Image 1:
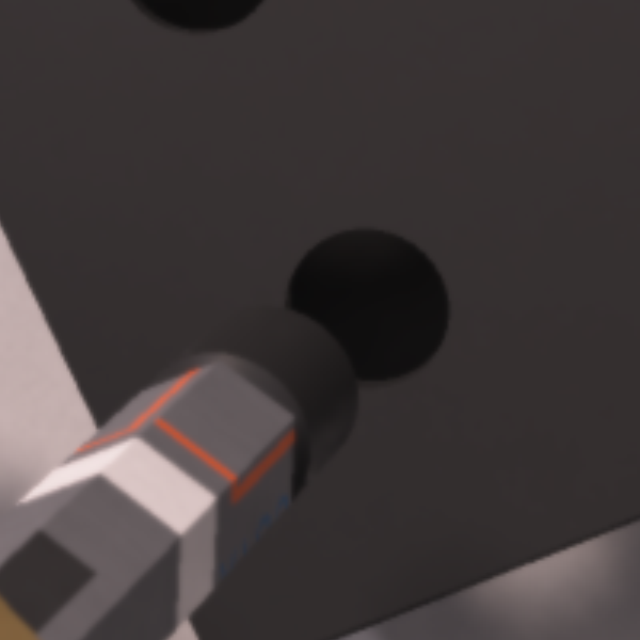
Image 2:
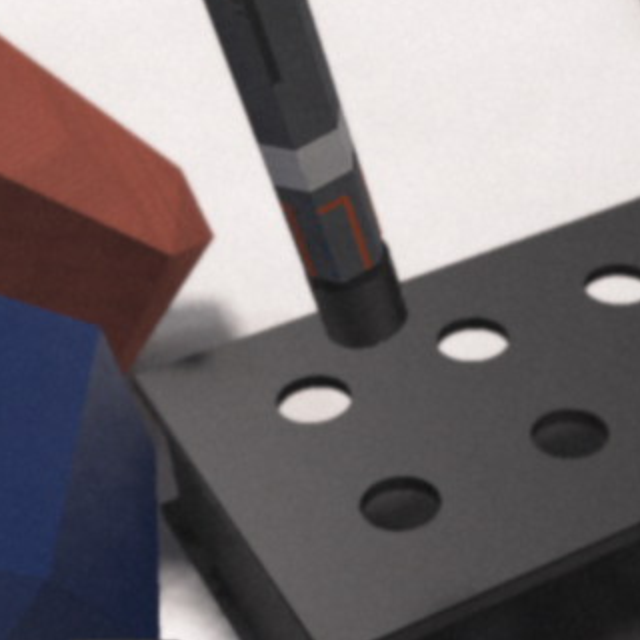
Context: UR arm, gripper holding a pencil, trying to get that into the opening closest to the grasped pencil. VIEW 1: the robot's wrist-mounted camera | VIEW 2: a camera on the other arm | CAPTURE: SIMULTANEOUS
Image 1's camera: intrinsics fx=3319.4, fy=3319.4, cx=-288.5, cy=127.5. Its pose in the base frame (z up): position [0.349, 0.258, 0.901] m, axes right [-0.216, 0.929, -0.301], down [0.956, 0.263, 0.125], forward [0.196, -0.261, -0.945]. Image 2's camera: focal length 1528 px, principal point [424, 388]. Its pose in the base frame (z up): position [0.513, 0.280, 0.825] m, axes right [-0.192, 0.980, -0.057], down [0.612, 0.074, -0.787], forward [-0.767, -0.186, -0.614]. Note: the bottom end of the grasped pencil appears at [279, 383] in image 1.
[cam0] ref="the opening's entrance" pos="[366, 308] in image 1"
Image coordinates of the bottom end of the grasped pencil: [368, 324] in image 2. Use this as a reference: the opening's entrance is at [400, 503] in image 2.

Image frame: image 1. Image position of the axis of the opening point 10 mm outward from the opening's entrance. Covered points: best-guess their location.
[346, 340]

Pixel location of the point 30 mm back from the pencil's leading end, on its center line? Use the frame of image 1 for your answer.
[66, 596]

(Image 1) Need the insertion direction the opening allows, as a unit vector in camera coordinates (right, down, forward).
[0.30, -0.13, 0.95]

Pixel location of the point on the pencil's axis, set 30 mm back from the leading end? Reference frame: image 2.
[287, 88]

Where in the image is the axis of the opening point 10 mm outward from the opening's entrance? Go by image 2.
[394, 435]

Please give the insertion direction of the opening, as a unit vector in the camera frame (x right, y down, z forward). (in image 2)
[0.06, 0.79, 0.61]

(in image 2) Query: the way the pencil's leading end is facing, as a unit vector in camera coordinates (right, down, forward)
[0.22, 0.68, 0.70]

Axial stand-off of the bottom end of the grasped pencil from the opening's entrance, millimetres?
24.7 mm

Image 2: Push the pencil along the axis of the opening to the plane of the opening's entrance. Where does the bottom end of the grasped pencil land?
[386, 501]

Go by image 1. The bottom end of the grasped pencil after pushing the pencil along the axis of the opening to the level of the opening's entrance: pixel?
[338, 299]

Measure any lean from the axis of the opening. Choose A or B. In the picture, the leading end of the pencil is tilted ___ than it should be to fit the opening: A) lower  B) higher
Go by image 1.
B

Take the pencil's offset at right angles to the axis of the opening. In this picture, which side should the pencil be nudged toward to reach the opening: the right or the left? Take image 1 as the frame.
It should be nudged toward the right.

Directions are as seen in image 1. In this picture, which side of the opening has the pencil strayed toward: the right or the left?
It has strayed toward the left.

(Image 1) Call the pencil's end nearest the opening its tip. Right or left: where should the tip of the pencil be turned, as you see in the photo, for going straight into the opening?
left

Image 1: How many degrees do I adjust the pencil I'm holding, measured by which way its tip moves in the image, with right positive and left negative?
-10°

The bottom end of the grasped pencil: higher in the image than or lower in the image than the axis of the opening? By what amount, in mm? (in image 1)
higher, 0.5 mm
